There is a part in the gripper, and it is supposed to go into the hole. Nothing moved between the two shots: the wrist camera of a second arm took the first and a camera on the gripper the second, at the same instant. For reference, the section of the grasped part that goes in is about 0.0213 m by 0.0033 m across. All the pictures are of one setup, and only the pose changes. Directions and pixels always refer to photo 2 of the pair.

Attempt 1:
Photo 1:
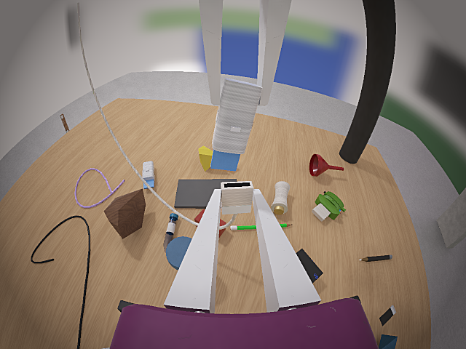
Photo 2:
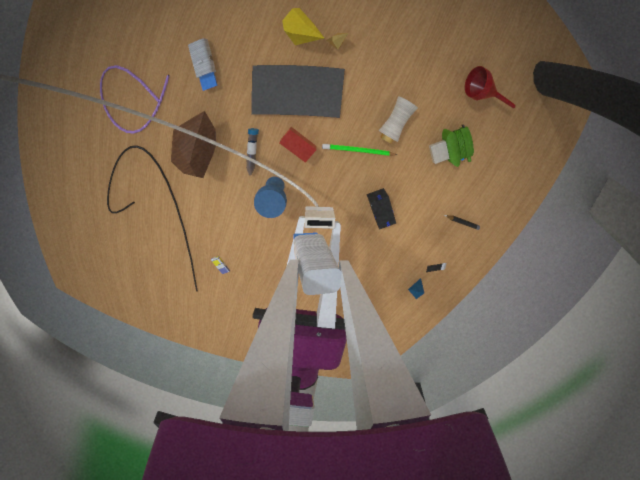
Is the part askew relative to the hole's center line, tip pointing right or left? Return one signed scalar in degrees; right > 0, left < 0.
-10
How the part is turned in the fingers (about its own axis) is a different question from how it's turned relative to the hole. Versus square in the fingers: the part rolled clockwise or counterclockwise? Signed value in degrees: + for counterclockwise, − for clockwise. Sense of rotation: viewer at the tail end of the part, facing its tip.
0
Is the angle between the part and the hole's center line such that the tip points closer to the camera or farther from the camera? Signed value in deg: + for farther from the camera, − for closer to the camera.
-1
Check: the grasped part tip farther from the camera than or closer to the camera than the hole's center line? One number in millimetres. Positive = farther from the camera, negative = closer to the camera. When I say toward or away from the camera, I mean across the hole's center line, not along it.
3
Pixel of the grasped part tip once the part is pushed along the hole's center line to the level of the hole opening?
(305, 225)
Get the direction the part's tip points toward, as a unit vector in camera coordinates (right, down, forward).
[-0.20, -0.44, 0.87]

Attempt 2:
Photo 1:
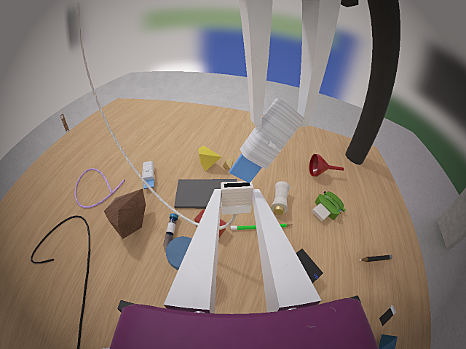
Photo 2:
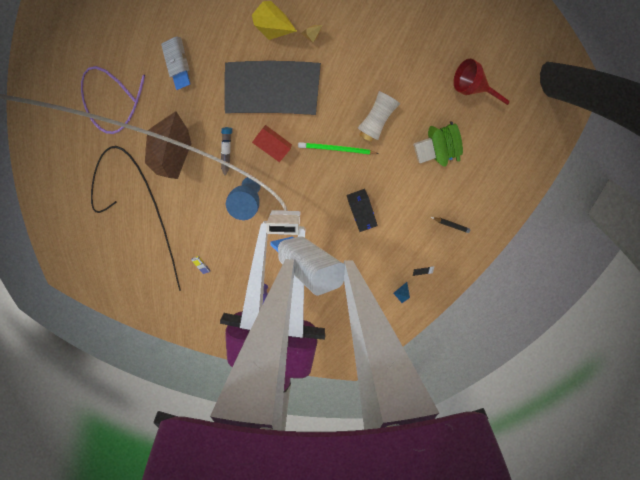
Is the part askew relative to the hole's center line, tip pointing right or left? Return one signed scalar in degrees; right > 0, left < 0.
-30
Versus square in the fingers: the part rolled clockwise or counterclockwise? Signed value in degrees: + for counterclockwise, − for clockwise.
1
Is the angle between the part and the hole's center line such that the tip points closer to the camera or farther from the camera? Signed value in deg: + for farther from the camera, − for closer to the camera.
13
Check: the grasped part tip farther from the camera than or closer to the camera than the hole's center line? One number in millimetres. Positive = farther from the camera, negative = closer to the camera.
5
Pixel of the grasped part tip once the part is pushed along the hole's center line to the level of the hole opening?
(283, 234)
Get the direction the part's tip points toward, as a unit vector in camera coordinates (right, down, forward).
[-0.55, -0.35, 0.76]

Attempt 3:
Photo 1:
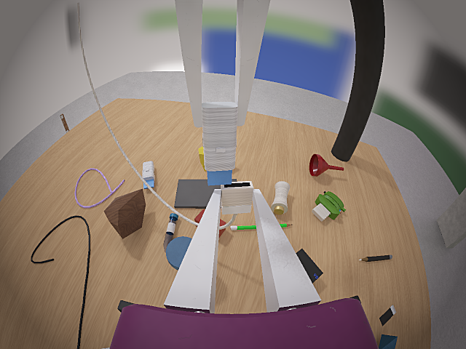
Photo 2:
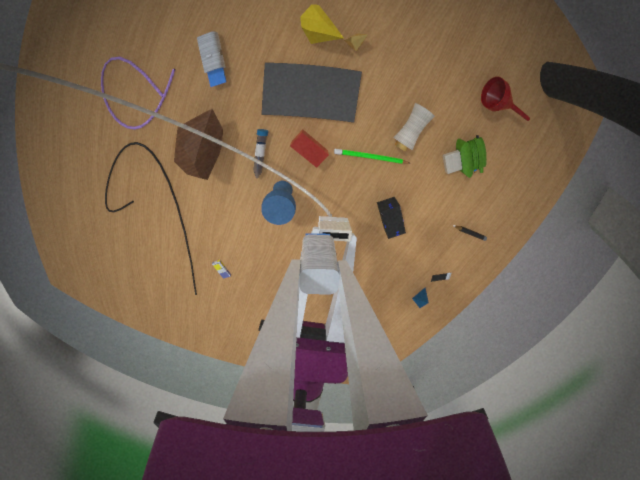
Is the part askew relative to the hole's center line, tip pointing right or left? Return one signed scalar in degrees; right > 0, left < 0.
0
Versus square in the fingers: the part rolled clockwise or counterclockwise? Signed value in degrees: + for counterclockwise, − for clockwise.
0
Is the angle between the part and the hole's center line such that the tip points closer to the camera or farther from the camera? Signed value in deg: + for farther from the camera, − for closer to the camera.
0
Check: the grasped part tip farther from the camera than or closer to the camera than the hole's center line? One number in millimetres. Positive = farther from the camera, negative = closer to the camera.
-3
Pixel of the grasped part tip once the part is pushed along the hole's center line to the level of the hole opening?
(317, 234)
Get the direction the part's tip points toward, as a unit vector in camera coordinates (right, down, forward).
[-0.02, -0.44, 0.90]

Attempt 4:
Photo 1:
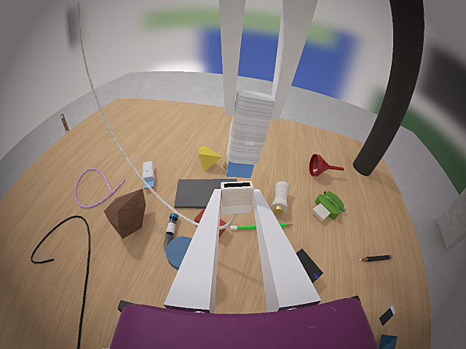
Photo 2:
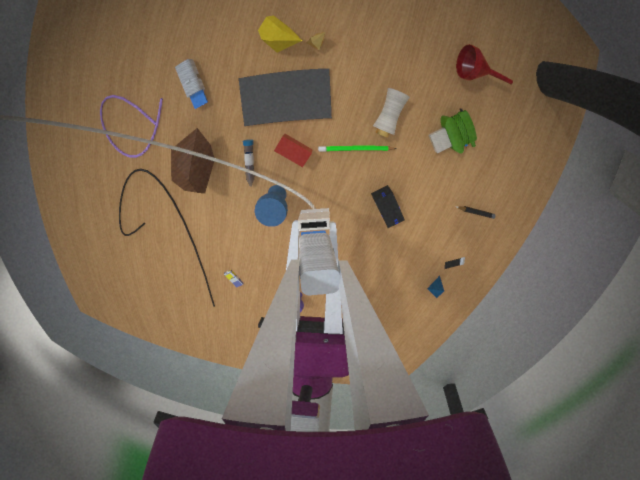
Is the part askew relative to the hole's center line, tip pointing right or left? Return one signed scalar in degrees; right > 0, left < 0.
-7
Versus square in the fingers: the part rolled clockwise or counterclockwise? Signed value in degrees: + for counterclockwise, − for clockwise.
5
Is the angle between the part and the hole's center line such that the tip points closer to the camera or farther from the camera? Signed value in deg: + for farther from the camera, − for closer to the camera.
-4
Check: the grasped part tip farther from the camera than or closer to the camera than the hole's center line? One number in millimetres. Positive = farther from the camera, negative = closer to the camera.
3
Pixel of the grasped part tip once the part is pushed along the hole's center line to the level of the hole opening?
(314, 228)
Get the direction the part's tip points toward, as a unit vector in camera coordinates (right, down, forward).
[-0.09, -0.48, 0.88]
